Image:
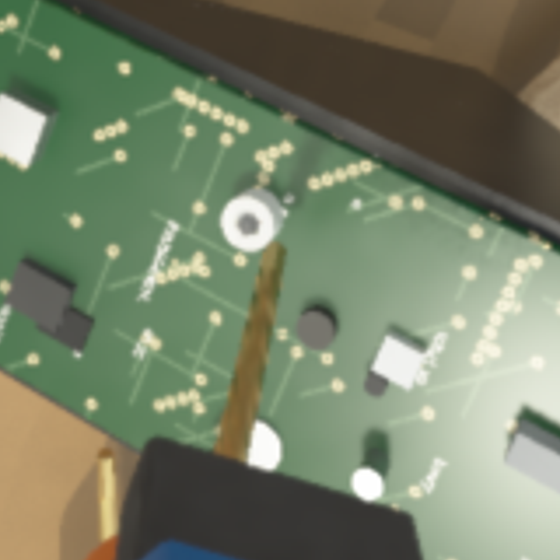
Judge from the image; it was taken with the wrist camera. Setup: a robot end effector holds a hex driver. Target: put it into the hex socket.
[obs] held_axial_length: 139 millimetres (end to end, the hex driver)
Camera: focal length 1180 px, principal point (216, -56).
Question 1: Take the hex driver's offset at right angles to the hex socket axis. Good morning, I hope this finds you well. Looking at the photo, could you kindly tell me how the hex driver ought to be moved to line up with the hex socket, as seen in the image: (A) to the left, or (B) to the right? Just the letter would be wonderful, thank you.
A
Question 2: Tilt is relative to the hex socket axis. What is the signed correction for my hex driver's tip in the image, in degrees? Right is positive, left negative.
12°
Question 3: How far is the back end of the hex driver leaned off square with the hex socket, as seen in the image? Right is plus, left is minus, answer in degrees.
12°
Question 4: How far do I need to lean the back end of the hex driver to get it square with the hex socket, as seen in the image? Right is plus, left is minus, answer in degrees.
-12°
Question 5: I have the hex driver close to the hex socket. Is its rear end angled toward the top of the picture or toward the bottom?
Bottom
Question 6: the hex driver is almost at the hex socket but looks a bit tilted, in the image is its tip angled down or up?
its tip is angled up.
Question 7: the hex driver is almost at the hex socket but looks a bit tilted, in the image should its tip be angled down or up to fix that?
its tip should be angled down.
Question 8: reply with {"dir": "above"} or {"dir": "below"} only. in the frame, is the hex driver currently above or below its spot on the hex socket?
{"dir": "below"}
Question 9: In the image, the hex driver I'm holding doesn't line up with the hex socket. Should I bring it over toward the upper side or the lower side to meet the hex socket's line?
upper
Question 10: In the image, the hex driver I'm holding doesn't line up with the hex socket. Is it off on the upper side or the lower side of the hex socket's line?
lower
